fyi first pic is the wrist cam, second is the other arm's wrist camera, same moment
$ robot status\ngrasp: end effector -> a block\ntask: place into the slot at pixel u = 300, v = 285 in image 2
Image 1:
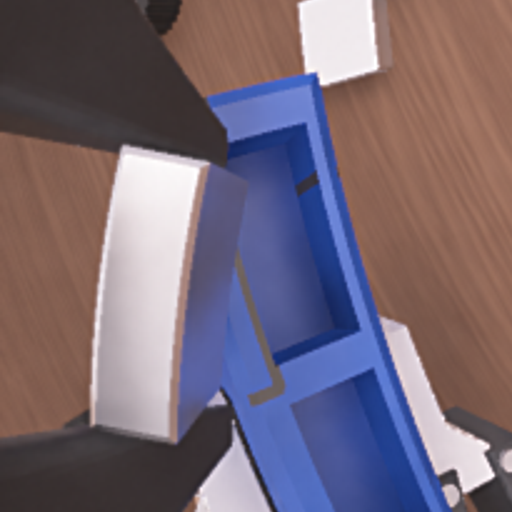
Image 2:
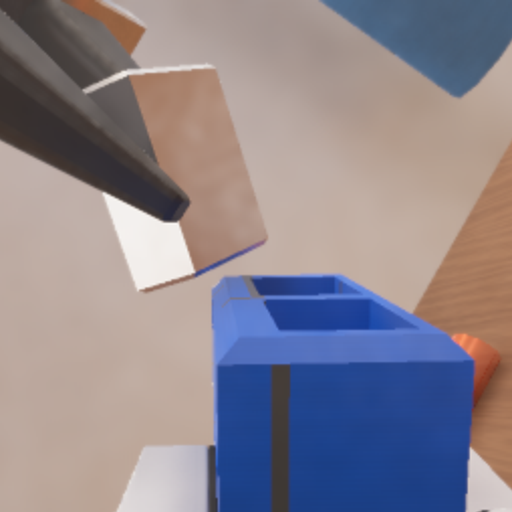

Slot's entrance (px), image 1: [286, 241]
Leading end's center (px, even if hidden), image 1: [199, 279]
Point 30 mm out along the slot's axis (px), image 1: [342, 218]
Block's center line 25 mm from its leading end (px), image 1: [145, 295]
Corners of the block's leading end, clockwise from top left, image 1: [188, 176], [243, 187], [216, 380], [161, 370]
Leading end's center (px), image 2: [208, 267]
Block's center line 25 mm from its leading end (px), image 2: [151, 94]
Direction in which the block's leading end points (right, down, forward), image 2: [0.32, 0.91, 0.26]
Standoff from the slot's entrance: 2.9 mm
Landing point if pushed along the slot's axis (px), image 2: [208, 287]
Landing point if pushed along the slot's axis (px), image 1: [197, 280]
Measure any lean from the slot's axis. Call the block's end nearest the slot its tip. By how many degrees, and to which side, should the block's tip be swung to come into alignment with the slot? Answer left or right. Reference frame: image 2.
18 degrees, left
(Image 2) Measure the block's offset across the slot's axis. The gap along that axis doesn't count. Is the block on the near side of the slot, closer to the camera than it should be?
Yes
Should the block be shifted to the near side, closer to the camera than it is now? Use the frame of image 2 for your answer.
No
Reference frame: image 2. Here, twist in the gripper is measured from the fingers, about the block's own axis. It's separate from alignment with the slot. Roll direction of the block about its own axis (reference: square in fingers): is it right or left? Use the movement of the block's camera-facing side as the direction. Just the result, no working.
Left
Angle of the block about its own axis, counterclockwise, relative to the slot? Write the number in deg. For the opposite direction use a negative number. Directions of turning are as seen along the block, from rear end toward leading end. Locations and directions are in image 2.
-27
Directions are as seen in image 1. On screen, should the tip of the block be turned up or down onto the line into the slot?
down
